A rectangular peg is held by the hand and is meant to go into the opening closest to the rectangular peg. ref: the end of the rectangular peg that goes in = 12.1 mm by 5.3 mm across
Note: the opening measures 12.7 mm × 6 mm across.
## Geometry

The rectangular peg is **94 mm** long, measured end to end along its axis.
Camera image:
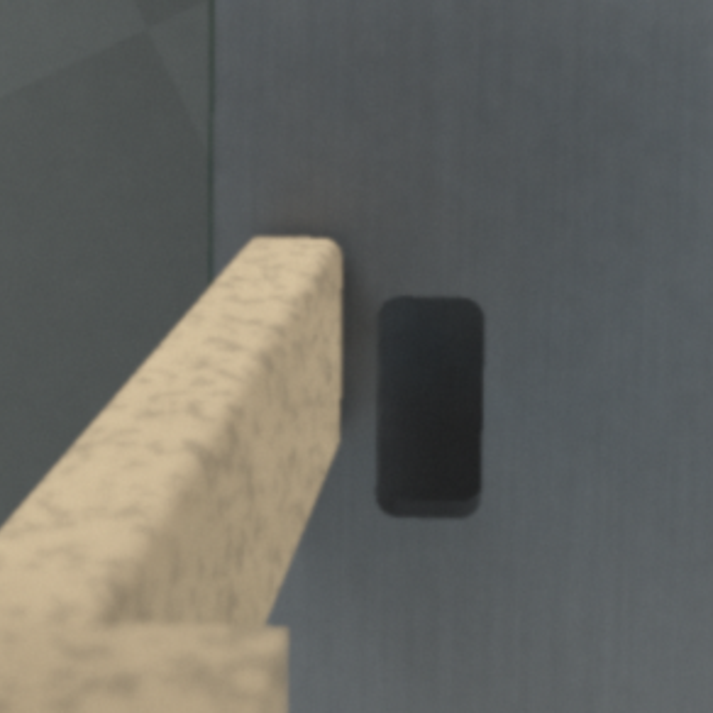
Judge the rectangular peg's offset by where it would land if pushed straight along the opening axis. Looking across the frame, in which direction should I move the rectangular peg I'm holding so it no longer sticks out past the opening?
To the right.

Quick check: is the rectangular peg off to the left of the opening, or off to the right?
It's off to the left.

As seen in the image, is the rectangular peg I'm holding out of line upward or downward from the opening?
upward
